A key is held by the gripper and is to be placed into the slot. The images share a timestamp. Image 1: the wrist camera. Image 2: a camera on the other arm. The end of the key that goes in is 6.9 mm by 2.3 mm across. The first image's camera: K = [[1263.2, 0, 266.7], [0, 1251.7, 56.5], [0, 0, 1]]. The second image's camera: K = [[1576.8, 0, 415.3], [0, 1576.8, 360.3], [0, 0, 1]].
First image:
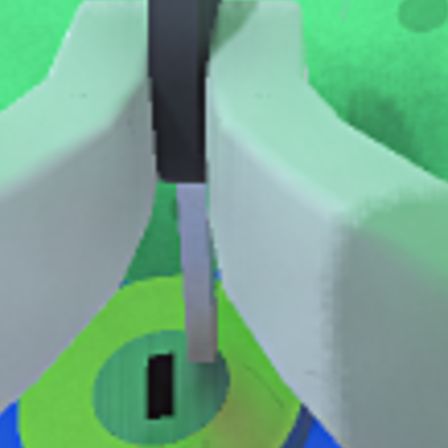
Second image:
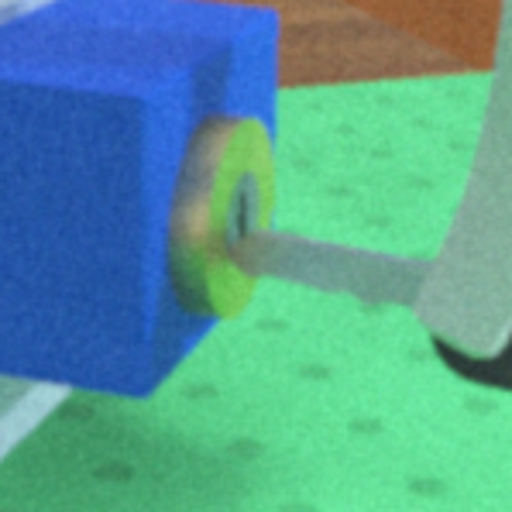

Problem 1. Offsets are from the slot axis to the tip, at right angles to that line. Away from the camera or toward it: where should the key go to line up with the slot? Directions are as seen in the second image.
Away from it

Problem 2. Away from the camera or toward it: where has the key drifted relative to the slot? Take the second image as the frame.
Toward it

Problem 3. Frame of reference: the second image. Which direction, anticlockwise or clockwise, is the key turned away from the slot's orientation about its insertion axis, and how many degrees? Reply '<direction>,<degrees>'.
clockwise,7

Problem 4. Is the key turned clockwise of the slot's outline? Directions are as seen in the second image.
Yes.

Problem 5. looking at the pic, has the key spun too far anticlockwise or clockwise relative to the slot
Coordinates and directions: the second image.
clockwise

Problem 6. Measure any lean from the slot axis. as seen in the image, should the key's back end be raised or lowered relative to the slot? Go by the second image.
it should be raised.

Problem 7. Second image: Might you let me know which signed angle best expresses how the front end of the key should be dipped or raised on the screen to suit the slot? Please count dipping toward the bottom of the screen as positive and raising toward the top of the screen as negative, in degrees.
+3°

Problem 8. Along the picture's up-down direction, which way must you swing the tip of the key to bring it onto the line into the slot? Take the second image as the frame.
Downward

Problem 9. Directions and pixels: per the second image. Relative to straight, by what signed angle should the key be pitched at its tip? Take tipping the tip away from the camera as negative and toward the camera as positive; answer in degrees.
+7°

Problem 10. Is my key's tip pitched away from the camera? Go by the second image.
Yes.

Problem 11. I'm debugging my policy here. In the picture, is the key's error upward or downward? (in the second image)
Downward
